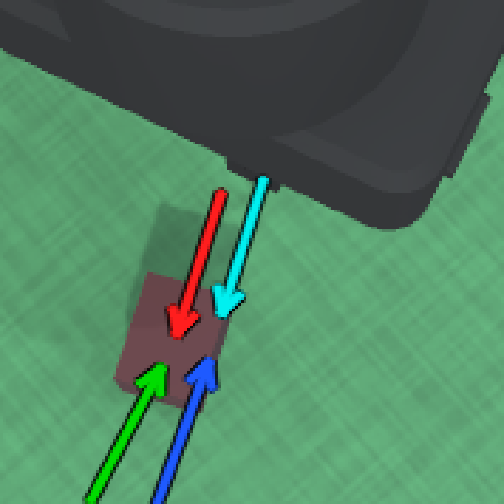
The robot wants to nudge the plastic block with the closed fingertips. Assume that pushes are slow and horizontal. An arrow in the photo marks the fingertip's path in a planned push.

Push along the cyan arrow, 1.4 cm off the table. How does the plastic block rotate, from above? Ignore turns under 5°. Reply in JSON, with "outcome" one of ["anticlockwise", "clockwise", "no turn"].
{"outcome": "clockwise"}
